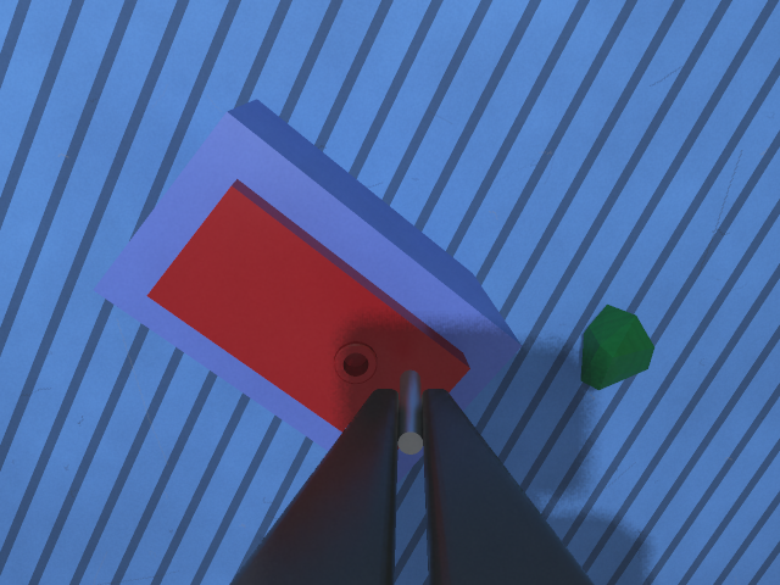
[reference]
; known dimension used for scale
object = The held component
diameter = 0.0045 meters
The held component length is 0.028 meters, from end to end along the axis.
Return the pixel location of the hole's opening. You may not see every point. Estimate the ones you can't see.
[355, 364]

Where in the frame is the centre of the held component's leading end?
[410, 379]

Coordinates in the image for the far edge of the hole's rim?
[357, 376]

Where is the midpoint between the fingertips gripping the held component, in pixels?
[410, 402]

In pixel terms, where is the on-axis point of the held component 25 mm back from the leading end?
[410, 434]

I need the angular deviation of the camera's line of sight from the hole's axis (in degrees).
23°

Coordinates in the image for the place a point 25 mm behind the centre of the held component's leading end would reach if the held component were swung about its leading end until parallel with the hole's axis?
[423, 435]

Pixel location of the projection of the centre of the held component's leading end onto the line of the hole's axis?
[356, 377]

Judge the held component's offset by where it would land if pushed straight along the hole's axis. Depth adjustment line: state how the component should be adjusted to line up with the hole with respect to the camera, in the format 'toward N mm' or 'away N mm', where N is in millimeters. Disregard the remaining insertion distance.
toward 2.5 mm

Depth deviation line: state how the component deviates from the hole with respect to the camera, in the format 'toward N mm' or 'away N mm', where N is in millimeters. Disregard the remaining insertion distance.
away 2.5 mm

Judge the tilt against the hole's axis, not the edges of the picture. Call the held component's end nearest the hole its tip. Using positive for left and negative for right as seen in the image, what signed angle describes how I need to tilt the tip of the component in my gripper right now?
6°

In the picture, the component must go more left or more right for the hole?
More left
